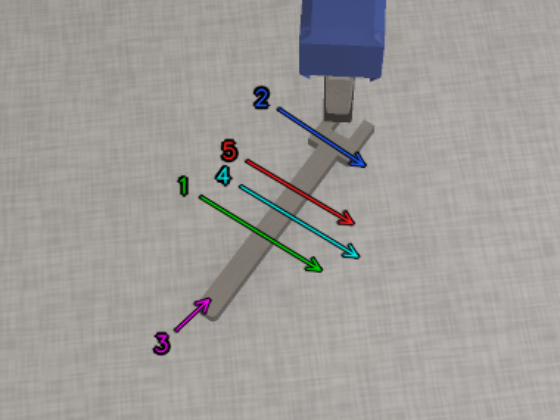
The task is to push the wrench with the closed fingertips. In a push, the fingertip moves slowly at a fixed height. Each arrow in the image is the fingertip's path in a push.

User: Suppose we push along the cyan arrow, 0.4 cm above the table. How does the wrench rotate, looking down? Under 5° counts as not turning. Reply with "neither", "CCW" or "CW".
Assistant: CCW
